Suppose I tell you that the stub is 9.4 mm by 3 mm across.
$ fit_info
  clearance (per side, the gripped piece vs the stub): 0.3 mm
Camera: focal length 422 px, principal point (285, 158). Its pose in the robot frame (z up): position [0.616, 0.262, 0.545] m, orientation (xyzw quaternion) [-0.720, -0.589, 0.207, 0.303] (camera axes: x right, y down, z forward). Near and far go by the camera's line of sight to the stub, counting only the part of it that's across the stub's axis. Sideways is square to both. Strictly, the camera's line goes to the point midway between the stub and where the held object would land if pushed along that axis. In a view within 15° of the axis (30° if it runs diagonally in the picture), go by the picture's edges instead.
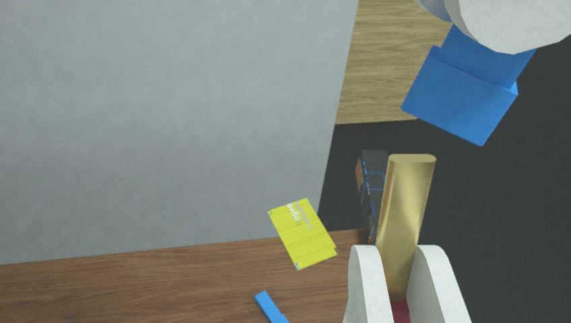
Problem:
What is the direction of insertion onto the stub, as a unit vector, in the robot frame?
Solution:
[0.26, 0.00, -0.97]
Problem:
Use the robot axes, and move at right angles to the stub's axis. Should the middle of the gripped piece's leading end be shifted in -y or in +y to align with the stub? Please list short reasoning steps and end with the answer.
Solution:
Move right ≈ -3.8 mm, along [0.54, 0.83, 0.15]
Move away from the camera ≈ 3.4 mm, along [-0.80, 0.56, -0.21]
y: -3.8 × 0.83 + 3.4 × 0.56 = -1.2 mm
Answer: -y
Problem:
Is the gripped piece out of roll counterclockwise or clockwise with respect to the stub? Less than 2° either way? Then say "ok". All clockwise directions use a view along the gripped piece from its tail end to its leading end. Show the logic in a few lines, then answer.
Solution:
Across its leading end, its midline runs from (403, 101) to (482, 138)
Matched to the stub, that would run from (403, 108) to (479, 129)
So it's rolled about 24° clockwise
Answer: clockwise
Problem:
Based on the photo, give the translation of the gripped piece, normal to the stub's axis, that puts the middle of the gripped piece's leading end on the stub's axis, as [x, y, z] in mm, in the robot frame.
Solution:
[-4.8, -1.3, -1.3]
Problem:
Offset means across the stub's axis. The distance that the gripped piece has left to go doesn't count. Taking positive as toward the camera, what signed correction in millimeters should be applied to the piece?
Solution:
-3.4 mm
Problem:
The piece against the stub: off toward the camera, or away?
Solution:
toward the camera
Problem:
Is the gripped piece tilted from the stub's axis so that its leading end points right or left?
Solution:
left
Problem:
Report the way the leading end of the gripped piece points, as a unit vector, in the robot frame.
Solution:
[0.13, -0.26, -0.96]
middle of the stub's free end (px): (412, 158)
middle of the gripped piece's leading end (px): (442, 119)
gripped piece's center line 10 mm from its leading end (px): (472, 69)
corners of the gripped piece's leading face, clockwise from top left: (407, 94), (482, 128), (481, 148), (399, 109)
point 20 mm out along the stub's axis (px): (430, 61)
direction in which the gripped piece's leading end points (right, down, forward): [-0.28, 0.78, 0.56]
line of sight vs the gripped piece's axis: 69°
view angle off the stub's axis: 59°
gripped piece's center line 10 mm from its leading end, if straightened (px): (454, 65)
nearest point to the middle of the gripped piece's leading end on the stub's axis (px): (421, 108)
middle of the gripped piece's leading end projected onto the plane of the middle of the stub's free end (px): (430, 170)
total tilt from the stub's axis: 17°
